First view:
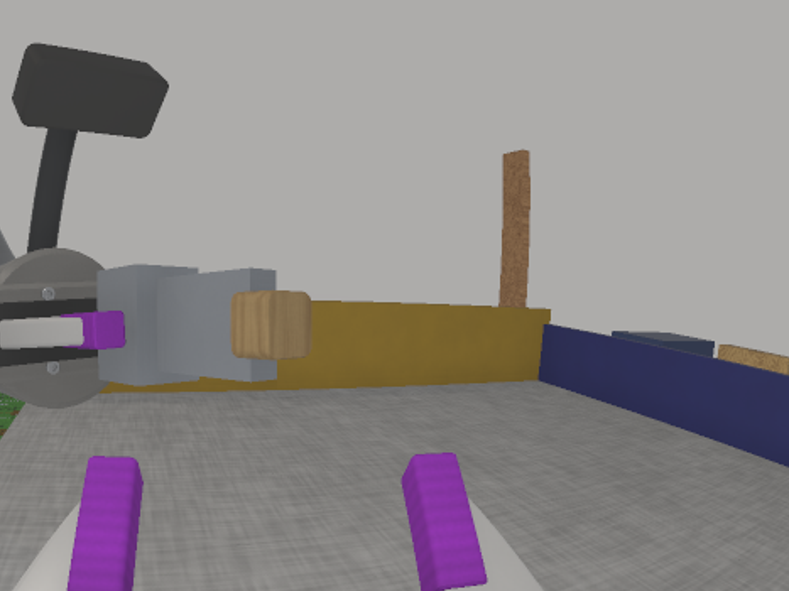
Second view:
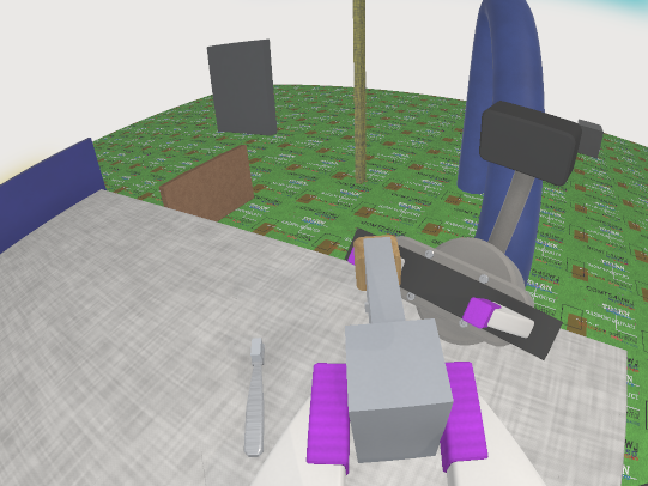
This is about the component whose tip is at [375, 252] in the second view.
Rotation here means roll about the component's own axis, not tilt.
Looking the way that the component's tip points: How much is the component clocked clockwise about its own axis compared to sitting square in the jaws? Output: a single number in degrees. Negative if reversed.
-3
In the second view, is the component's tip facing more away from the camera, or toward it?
away
